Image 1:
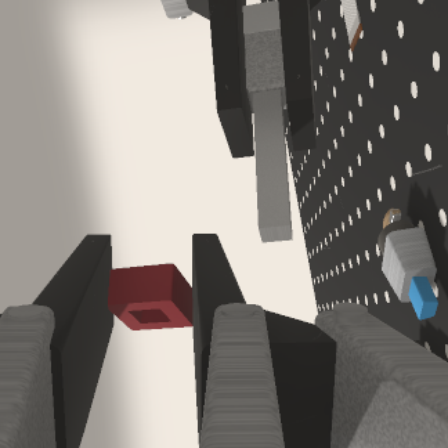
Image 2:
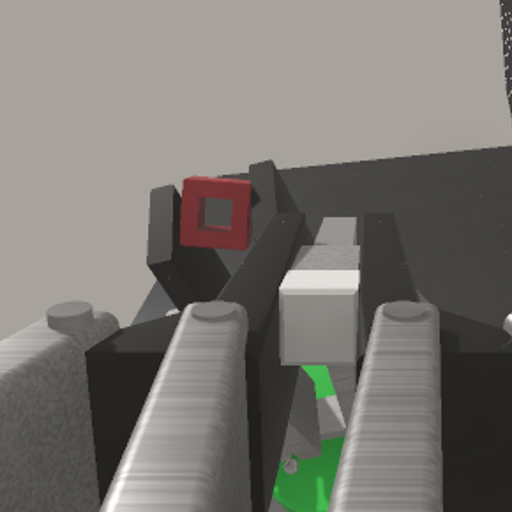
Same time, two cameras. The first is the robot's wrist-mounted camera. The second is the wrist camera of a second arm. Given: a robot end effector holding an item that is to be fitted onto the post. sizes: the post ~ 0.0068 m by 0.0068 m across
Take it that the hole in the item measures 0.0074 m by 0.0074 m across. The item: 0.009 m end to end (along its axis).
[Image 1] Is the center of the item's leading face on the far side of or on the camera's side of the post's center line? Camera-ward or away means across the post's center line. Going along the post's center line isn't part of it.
Far side
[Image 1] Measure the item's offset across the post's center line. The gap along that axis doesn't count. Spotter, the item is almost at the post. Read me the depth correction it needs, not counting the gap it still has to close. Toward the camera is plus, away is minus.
+8.2 mm
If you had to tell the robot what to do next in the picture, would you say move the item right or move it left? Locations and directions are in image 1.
I'd say move it right.
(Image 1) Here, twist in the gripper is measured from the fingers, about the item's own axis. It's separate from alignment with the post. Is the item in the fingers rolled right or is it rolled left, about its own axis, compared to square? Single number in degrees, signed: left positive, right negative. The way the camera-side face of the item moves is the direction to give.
19
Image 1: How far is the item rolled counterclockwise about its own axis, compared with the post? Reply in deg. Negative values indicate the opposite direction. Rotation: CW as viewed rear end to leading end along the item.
5
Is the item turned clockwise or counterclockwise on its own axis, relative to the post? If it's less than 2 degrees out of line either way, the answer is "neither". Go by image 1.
Counterclockwise
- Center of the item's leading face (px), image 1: [153, 280]
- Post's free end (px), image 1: [275, 234]
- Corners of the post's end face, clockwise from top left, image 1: [258, 228], [290, 225], [292, 239], [262, 242]
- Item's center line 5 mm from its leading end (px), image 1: [151, 300]
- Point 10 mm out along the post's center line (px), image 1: [278, 276]
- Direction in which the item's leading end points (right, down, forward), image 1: [0.06, -0.86, 0.50]
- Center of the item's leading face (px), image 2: [214, 214]
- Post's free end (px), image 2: [340, 232]
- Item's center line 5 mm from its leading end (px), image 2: [218, 212]
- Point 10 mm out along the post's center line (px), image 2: [342, 225]
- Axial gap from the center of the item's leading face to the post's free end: 0.0074 m
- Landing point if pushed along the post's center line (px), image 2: [207, 220]
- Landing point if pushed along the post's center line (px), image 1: [155, 250]
